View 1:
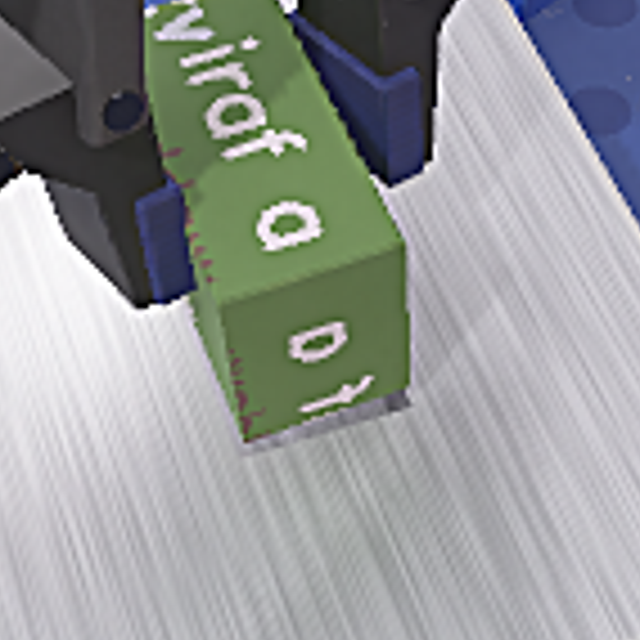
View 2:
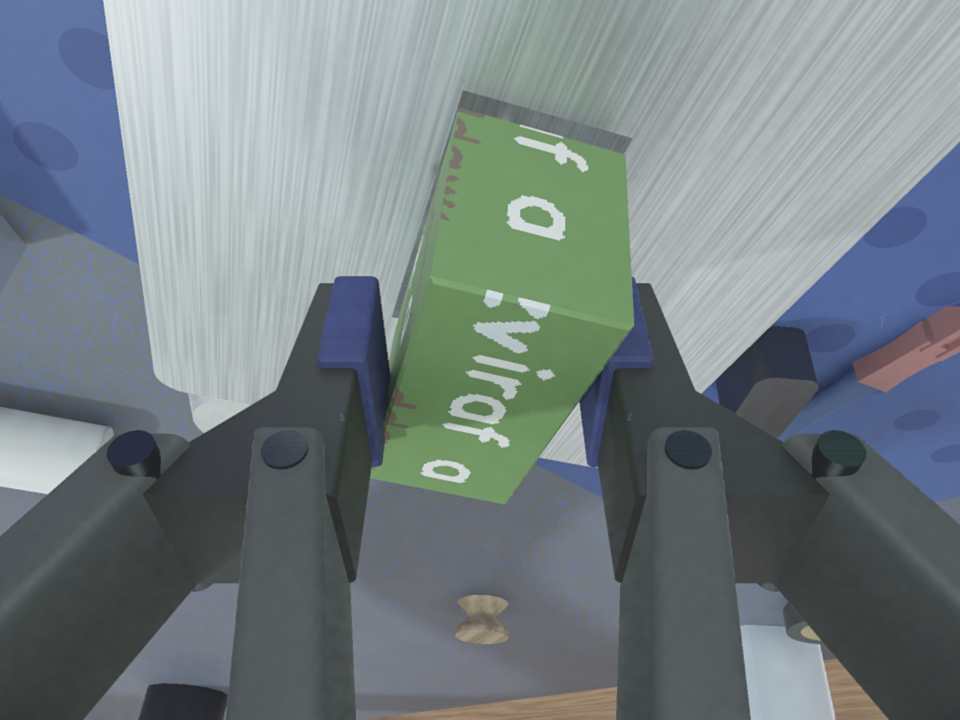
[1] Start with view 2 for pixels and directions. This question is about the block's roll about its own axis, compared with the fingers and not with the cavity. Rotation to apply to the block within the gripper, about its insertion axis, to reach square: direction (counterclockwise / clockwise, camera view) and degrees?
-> counterclockwise, 15°
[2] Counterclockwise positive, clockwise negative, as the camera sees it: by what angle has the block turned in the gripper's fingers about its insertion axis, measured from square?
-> -15°
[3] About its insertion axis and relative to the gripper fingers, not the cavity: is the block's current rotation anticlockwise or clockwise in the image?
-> clockwise
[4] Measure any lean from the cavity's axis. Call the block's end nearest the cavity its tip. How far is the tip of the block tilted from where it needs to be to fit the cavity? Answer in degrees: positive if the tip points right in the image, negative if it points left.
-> +2°
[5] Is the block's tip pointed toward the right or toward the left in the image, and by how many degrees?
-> Toward the right, 2°
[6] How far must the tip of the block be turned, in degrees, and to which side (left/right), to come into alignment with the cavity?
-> 2 degrees, left
